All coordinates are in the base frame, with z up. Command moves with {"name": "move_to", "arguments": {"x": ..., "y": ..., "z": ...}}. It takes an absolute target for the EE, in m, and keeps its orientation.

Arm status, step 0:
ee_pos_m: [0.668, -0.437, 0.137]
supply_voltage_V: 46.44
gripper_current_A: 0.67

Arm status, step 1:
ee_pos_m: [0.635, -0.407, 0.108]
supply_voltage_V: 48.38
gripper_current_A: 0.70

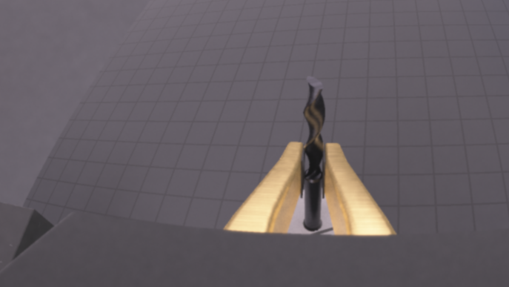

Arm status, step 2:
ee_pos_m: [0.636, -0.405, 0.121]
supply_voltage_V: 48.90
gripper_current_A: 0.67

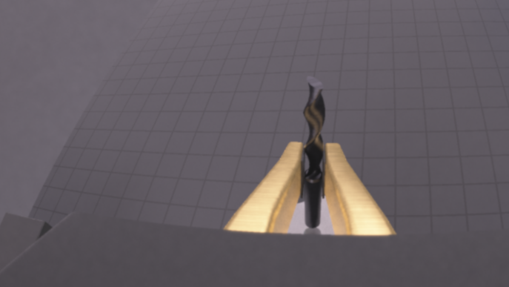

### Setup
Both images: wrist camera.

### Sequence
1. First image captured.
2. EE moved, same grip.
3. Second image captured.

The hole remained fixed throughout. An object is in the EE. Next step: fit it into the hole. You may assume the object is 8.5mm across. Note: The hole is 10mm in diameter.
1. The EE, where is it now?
[0.636, -0.405, 0.121]

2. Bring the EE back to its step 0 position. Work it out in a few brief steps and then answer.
Now at [0.636, -0.405, 0.121]
Move by [0.032, -0.032, 0.016]
x: 0.636 + 0.032 = 0.668
y: -0.405 - 0.032 = -0.437
z: 0.121 + 0.016 = 0.137
=> {"name": "move_to", "arguments": {"x": 0.668, "y": -0.437, "z": 0.137}}
